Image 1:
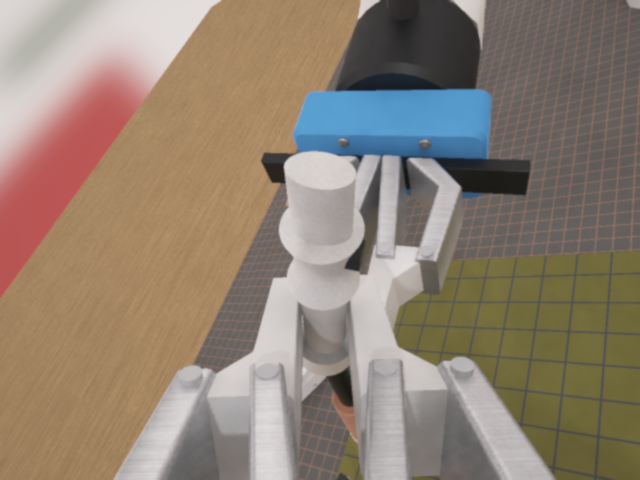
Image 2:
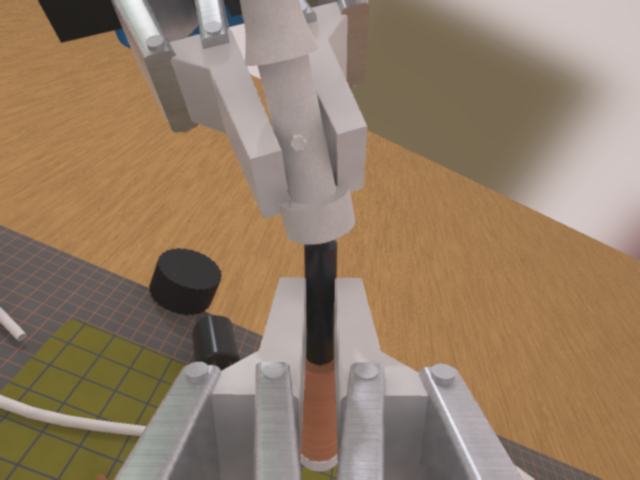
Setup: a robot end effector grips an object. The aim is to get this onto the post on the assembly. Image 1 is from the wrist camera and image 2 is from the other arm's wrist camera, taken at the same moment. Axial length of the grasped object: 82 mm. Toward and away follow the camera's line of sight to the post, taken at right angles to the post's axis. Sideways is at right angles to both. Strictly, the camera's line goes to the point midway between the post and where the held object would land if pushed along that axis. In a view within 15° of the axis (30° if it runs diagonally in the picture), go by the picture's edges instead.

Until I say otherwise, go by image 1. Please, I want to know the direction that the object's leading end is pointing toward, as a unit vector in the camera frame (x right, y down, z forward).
[0.02, 0.55, 0.84]
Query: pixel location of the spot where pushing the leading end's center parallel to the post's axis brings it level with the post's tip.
(327, 351)
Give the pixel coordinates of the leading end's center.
(325, 346)
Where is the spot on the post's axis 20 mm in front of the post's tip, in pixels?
(313, 322)
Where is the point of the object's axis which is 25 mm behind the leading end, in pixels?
(324, 311)
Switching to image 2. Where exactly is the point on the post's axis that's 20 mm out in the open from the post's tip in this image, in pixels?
(321, 167)
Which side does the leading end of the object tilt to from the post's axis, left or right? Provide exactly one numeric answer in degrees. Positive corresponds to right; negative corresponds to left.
+12
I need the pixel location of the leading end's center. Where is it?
(320, 227)
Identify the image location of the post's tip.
(320, 238)
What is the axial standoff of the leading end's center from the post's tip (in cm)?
0.3
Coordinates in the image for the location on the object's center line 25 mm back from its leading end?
(300, 136)
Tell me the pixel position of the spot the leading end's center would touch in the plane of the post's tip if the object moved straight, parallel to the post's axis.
(320, 238)
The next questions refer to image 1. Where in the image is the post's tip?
(327, 351)
